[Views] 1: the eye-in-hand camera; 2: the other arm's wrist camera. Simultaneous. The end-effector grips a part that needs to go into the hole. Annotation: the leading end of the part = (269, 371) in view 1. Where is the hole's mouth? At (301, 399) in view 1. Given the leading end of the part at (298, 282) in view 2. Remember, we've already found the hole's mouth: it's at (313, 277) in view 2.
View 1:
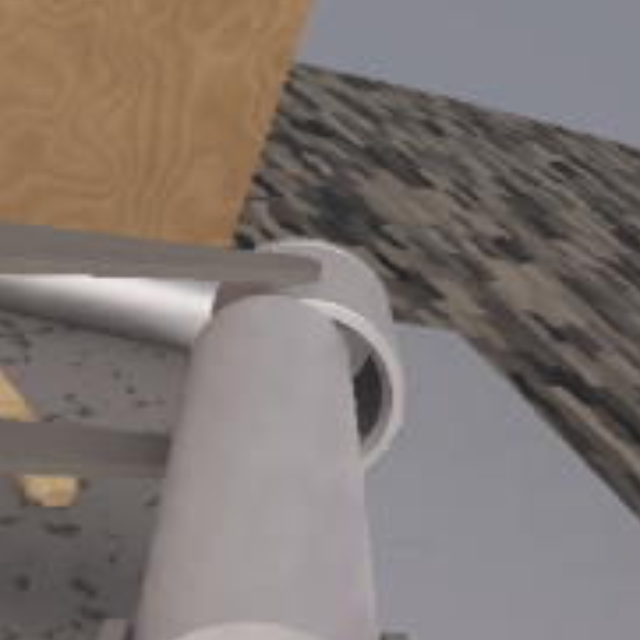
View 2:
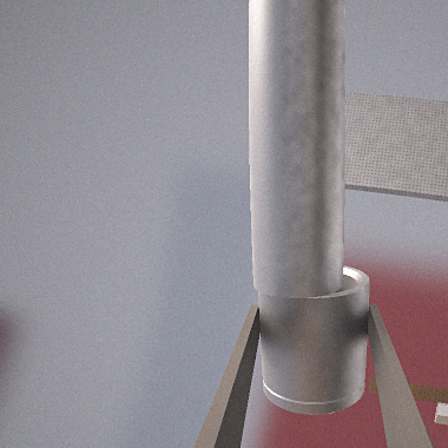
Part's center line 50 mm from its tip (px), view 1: (263, 490)
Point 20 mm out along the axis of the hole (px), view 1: (301, 442)
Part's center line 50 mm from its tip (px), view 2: (297, 130)
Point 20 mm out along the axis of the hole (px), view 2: (313, 220)
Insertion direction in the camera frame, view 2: [0.00, 0.95, 0.32]
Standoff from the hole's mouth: 0.2 mm
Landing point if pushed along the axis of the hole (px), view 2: (298, 283)
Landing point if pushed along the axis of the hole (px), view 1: (269, 371)
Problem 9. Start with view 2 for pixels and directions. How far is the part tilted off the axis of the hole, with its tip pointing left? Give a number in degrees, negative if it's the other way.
0
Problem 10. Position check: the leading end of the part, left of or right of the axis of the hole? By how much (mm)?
Left, 5.3 mm
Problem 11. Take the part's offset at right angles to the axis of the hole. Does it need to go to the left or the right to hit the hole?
right
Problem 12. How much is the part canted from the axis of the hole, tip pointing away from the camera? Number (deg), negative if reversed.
0
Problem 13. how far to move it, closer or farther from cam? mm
farther, 6.1 mm
